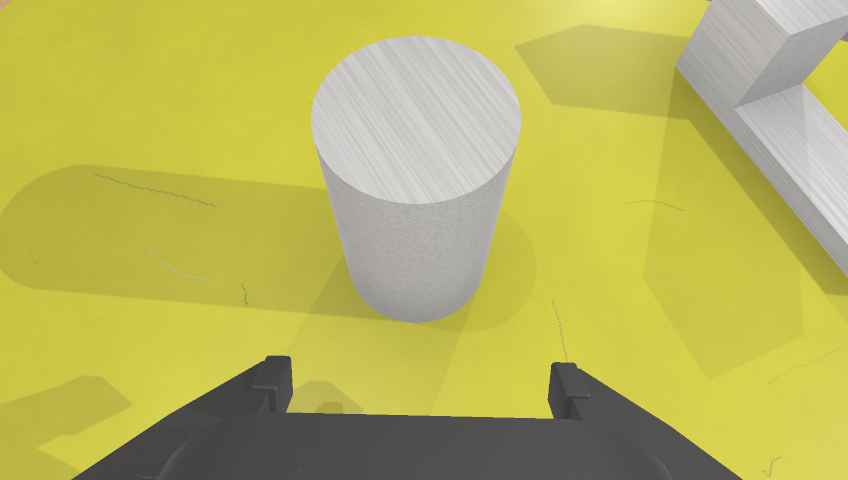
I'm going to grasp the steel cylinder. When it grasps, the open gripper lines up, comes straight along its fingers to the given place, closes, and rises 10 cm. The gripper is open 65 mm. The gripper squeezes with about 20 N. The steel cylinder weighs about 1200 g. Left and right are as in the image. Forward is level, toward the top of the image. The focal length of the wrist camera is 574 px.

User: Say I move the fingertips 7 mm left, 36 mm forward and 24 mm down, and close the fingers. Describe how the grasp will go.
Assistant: It slips out as the fingers close.

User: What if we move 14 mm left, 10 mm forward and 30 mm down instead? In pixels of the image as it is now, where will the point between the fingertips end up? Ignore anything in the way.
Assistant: [373, 369]
